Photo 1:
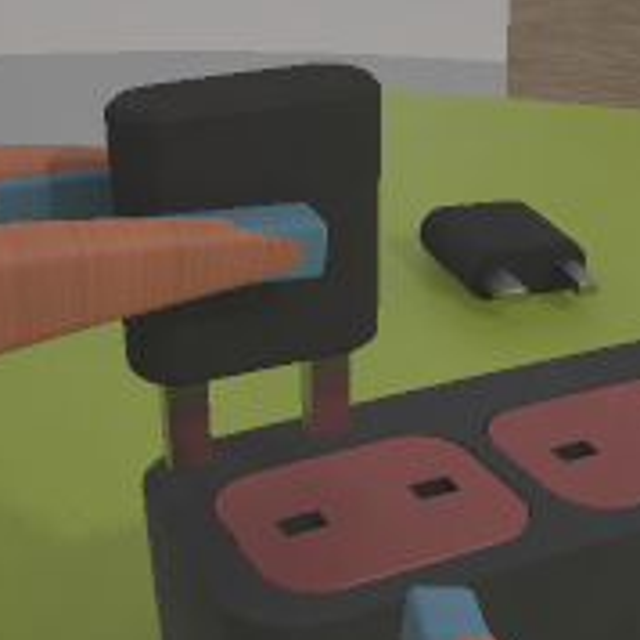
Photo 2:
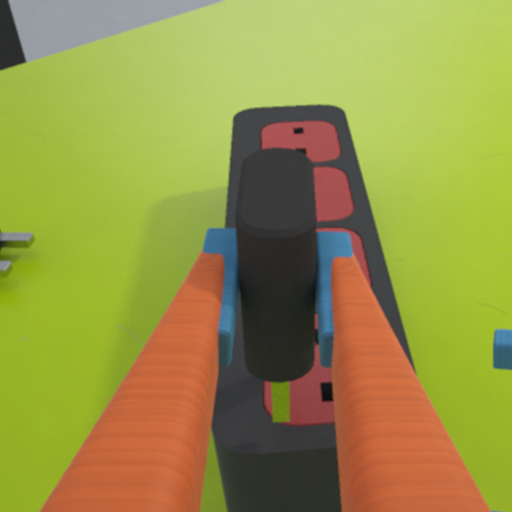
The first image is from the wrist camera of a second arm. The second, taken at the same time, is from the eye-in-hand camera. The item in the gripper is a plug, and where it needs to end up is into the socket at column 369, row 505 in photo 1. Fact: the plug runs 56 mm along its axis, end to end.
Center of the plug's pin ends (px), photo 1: (258, 447)
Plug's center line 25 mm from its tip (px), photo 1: (252, 296)
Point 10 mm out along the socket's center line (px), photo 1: (368, 446)
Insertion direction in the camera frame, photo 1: [0.03, 0.79, 0.62]
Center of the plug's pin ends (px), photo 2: (281, 380)
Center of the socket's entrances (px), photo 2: (326, 362)
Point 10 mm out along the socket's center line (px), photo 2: (325, 335)
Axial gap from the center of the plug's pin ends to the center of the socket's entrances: 7 mm
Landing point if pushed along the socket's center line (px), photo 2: (283, 400)
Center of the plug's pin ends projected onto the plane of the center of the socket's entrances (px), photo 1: (260, 488)
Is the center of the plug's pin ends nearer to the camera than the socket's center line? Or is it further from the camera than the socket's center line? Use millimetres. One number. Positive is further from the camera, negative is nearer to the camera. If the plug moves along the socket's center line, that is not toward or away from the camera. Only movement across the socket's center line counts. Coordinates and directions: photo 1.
6
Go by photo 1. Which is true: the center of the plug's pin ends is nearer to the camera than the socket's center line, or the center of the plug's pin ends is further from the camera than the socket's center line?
Further
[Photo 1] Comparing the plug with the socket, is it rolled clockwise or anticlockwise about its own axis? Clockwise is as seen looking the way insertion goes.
Clockwise
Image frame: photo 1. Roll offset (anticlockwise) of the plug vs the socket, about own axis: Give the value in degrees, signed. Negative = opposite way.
-2.1
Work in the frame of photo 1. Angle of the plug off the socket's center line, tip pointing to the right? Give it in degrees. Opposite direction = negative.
-1.3
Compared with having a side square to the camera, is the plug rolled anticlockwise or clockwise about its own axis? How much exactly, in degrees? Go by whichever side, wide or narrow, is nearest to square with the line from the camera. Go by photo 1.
19.1° anticlockwise
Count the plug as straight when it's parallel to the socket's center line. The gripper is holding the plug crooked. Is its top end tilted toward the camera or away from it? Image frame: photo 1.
toward
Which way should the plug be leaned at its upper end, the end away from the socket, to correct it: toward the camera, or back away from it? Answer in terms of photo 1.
Back away from it
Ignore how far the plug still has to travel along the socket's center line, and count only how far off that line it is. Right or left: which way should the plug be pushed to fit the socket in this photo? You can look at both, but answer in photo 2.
It should be pushed to the right.
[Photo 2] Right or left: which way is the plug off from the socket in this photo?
It's off to the left.
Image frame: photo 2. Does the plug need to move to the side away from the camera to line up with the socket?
Yes
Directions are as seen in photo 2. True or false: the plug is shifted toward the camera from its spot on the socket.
True
